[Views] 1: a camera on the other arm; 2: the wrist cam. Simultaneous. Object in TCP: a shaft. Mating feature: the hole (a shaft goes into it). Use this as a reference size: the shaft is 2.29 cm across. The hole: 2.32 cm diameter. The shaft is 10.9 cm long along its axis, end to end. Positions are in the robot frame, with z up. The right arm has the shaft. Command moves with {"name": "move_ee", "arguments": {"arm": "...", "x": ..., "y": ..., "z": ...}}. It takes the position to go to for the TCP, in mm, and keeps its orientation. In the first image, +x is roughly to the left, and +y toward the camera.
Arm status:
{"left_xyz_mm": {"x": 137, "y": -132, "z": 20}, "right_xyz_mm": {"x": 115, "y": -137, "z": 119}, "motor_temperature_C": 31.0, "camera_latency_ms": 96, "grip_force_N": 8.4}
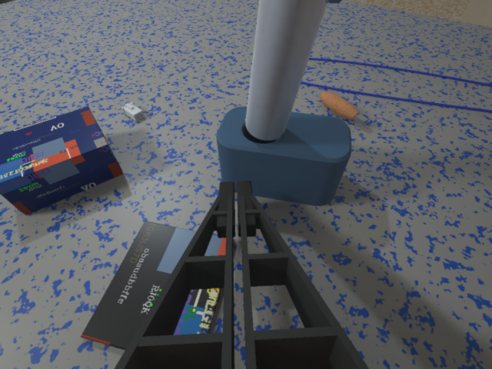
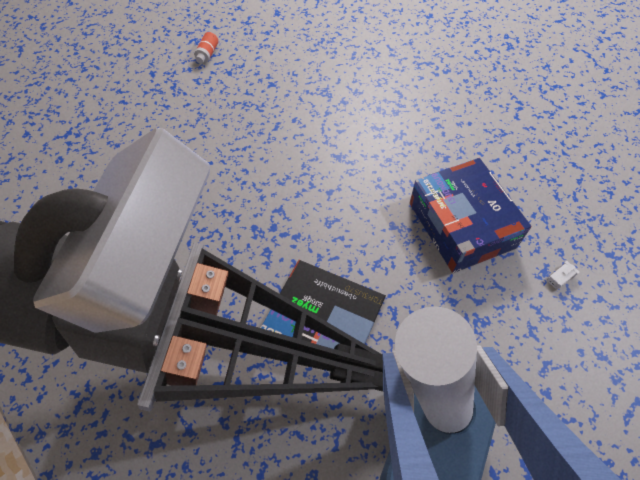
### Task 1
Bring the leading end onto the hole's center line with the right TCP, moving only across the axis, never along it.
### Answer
{"name": "move_ee", "arguments": {"arm": "right", "x": 116, "y": -139, "z": 119}}
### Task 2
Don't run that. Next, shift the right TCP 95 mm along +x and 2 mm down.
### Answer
{"name": "move_ee", "arguments": {"arm": "right", "x": 210, "y": -137, "z": 117}}
